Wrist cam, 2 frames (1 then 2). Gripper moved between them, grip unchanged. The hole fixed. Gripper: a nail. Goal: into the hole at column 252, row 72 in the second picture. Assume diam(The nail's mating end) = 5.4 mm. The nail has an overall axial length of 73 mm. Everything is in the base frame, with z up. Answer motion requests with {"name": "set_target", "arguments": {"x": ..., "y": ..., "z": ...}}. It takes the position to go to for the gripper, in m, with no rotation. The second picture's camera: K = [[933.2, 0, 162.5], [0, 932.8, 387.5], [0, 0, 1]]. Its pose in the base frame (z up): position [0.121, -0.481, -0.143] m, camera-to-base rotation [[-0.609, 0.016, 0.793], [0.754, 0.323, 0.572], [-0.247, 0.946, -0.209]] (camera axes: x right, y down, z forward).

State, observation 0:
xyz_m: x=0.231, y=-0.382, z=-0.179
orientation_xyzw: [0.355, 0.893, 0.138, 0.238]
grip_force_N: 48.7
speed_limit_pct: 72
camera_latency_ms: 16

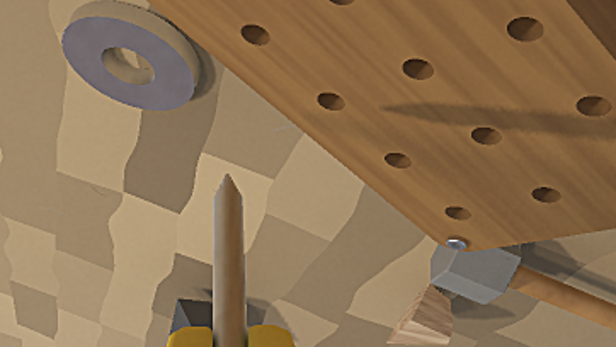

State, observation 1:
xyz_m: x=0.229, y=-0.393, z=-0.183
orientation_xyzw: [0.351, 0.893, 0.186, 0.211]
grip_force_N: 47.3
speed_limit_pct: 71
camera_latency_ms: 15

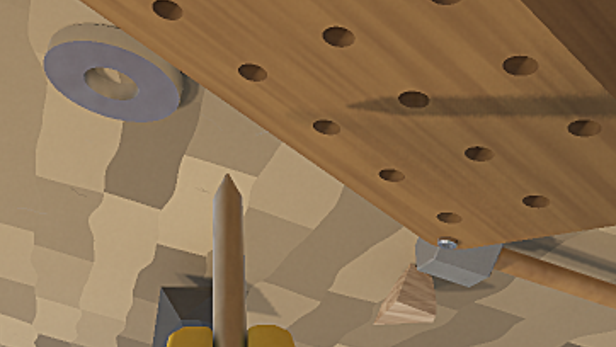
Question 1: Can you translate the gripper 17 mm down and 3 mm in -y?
{"name": "set_target", "arguments": {"x": 0.229, "y": -0.396, "z": -0.200}}
